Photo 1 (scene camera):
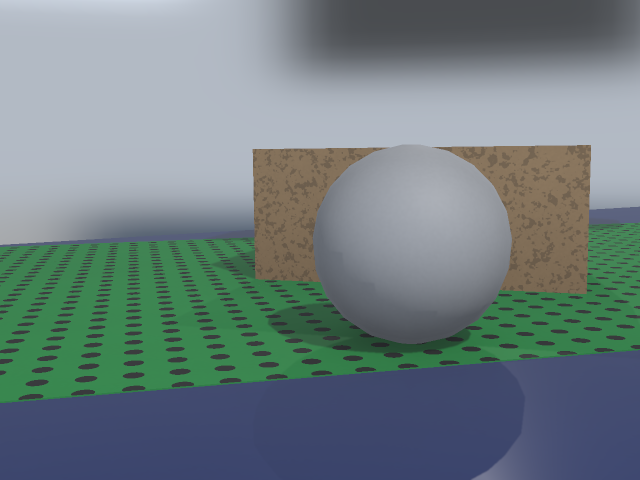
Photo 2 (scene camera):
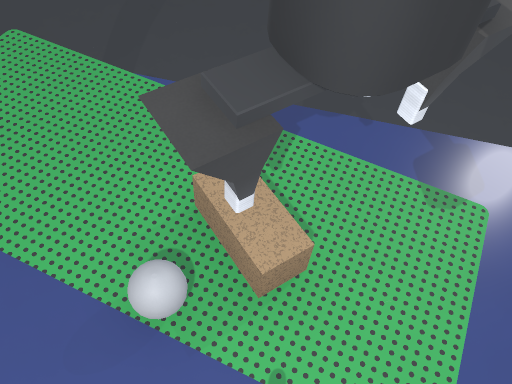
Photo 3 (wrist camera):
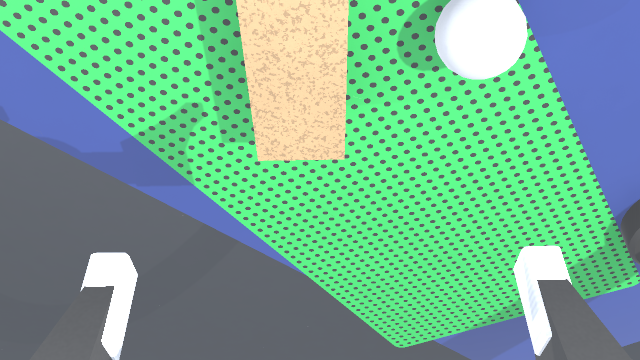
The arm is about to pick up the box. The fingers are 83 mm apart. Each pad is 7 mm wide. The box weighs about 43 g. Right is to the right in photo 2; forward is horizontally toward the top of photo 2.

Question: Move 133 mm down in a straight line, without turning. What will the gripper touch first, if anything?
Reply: Nothing
